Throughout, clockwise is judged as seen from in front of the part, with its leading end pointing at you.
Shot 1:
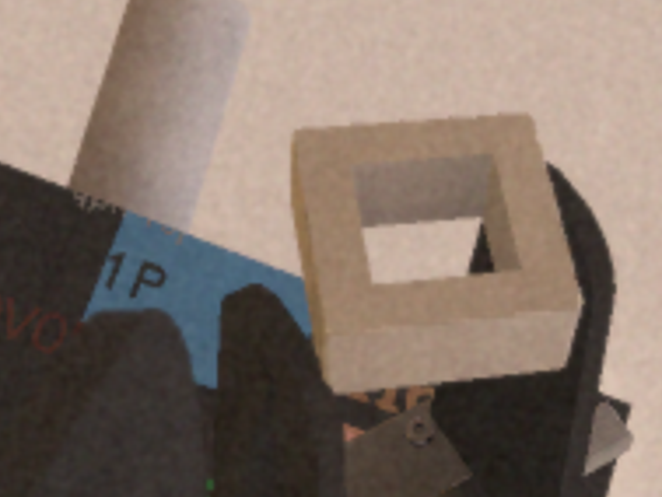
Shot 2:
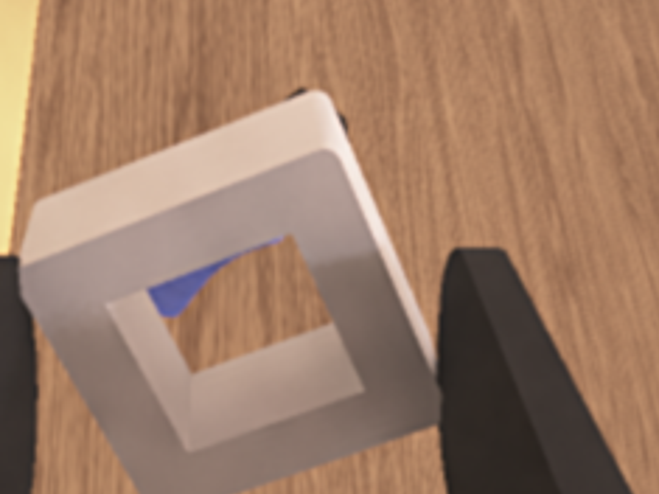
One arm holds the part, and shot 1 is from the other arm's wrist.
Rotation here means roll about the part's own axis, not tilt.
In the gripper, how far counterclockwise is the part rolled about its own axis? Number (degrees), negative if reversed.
-23

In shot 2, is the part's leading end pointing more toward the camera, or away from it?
away

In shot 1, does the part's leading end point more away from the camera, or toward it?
toward
